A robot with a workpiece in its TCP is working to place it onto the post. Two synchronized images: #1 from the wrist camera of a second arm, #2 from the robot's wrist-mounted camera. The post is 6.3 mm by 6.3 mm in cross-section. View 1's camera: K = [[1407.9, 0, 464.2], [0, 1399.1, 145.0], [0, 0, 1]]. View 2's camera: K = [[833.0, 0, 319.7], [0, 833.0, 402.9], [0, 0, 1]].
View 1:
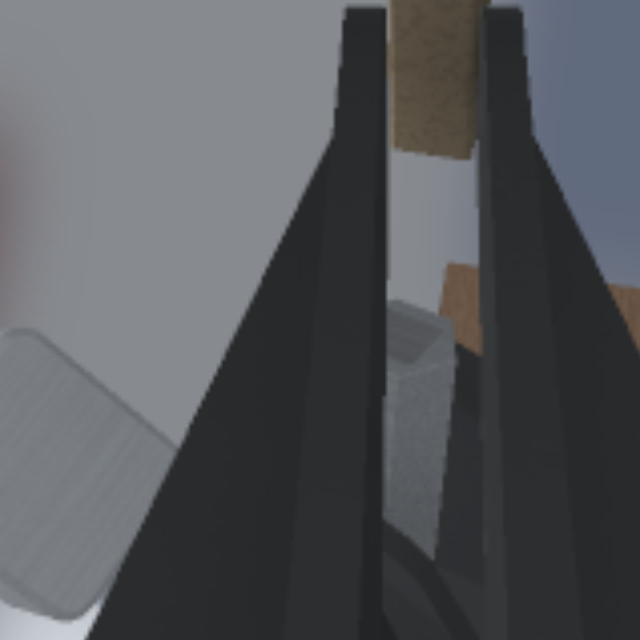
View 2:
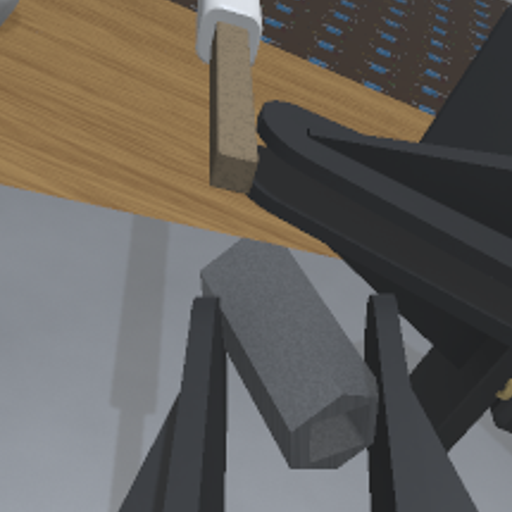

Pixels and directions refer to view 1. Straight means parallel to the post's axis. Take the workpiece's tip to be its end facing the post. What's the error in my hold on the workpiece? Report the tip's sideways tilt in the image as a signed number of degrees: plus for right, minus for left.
4.1°
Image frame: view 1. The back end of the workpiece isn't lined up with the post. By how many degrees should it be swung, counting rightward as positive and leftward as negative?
+4.1°
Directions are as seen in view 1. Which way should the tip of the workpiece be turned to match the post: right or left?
Left
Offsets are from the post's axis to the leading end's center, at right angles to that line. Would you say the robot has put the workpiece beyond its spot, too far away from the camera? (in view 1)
Yes
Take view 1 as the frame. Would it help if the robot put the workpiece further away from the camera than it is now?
No
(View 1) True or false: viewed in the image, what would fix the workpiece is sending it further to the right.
True
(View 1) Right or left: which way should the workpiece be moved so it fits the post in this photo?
right
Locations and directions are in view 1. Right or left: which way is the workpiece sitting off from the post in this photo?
left
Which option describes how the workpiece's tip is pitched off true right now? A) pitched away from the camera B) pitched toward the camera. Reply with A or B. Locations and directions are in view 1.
A
